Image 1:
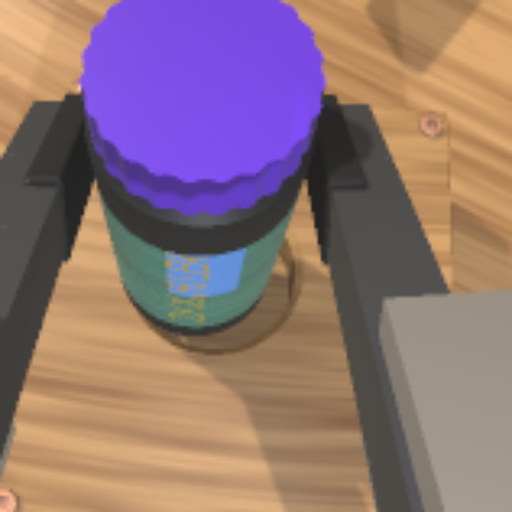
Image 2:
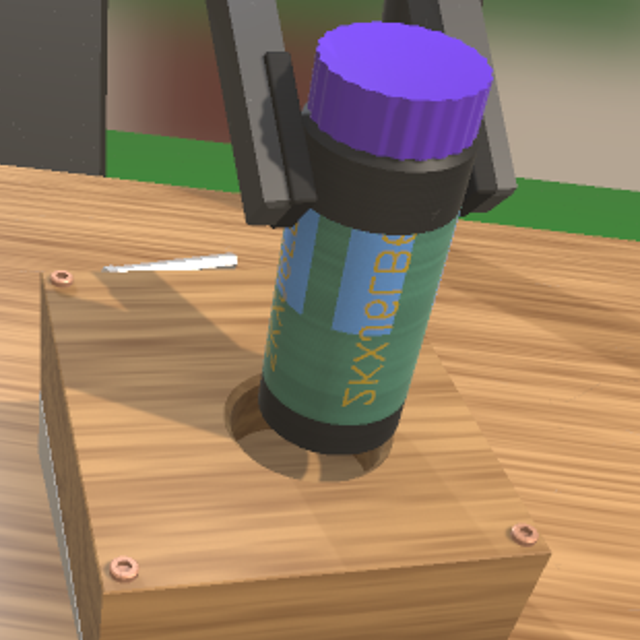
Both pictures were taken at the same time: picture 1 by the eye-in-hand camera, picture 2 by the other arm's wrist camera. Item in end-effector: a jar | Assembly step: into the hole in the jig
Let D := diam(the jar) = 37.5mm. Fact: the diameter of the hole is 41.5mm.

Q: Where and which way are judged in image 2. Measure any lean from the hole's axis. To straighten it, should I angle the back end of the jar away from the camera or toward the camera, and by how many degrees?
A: Away from the camera, 2 degrees

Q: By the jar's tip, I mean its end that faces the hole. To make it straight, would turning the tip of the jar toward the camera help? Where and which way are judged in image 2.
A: Yes

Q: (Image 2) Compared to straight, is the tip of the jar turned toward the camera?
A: No

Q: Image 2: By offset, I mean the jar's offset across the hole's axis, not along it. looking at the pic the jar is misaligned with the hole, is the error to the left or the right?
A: to the right

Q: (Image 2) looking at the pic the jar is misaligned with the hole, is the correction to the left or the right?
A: to the left

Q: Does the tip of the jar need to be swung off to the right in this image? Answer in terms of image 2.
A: No.

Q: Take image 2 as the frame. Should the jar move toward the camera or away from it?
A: toward

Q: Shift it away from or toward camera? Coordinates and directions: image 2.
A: Toward
